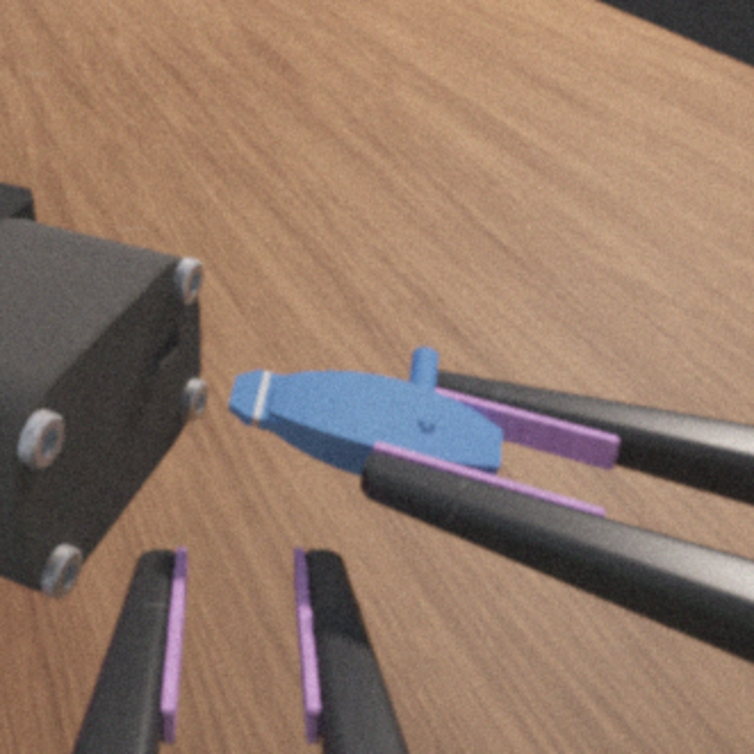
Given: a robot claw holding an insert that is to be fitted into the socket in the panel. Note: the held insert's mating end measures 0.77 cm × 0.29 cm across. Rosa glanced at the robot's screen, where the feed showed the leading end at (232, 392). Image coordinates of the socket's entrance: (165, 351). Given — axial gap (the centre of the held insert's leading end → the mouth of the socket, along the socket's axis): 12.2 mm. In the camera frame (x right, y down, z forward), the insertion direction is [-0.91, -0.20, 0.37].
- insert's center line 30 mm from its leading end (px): (439, 442)
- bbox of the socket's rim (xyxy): [151, 326, 179, 377]
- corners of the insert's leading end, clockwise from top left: (236, 375), (235, 382), (228, 409), (228, 403)
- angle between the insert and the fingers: 17°
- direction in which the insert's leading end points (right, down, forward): [-0.97, -0.22, 0.08]
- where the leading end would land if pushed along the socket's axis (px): (158, 370)
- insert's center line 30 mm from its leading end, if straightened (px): (437, 452)
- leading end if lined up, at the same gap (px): (239, 372)
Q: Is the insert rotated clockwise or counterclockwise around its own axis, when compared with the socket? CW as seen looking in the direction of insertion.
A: counterclockwise
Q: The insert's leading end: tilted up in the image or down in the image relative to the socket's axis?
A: down
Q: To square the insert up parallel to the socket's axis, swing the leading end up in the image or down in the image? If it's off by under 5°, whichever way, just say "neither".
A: neither
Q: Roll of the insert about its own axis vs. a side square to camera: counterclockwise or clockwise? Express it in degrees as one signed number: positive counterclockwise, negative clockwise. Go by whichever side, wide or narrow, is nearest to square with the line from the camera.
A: -31
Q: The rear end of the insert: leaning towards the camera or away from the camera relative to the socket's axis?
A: away
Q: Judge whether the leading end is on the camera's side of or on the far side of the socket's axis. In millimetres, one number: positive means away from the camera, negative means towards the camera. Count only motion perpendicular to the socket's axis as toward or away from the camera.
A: -1
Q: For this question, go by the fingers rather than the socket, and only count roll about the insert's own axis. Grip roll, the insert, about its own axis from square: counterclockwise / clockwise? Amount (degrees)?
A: counterclockwise, 20°
